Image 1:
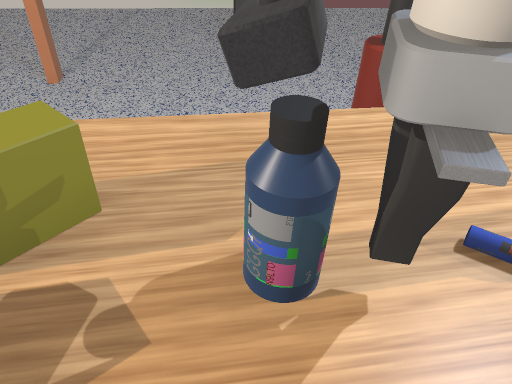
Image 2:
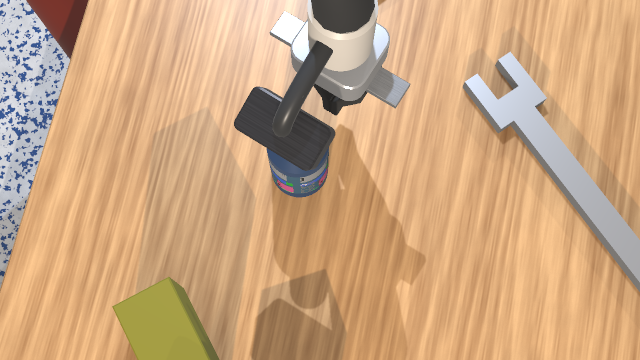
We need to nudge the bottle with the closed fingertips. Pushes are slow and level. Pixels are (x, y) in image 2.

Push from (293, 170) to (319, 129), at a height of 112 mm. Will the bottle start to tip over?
Yes.
